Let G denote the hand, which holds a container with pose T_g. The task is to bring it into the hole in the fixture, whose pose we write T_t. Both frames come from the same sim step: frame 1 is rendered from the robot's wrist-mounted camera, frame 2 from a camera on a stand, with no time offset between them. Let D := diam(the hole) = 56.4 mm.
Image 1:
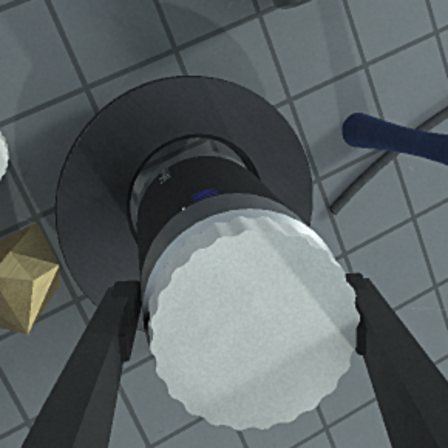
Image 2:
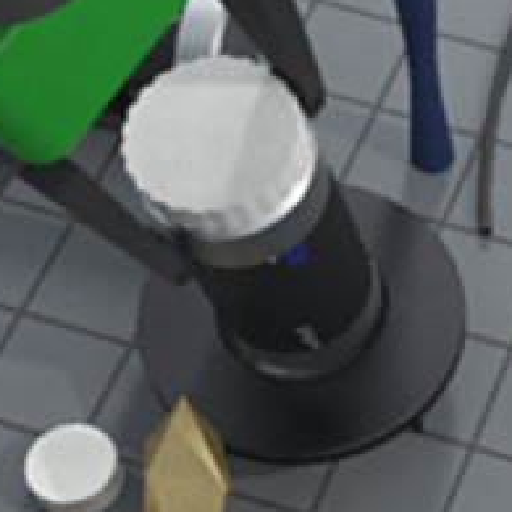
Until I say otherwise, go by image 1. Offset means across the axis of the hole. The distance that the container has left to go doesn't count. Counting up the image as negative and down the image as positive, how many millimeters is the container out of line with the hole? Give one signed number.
+3 mm

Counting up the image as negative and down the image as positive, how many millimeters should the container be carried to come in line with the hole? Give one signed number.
-3 mm
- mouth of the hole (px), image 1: [196, 204]
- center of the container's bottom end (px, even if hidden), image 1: [200, 213]
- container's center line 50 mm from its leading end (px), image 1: [218, 252]
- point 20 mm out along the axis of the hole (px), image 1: [210, 215]
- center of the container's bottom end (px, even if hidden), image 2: [304, 299]
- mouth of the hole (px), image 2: [301, 305]
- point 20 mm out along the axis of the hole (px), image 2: [293, 273]
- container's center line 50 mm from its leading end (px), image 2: [266, 232]
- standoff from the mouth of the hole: 6 mm
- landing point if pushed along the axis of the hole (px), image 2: [306, 309]
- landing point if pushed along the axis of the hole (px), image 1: [196, 210]
